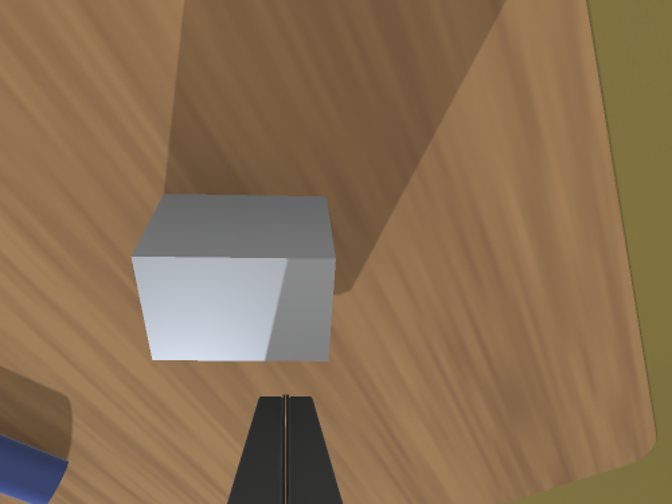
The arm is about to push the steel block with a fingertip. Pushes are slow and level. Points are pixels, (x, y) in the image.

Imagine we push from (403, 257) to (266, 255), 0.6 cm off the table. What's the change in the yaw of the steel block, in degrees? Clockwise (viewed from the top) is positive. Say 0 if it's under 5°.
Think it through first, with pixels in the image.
In the image, it goes mostly left.
The center of mass is at (243, 274). Projected to the push's height, it's at (245, 255).
The push's line passes through the center of mass.
Pushing left, through the center of mass, slides it with almost no turn.
Answer: 0
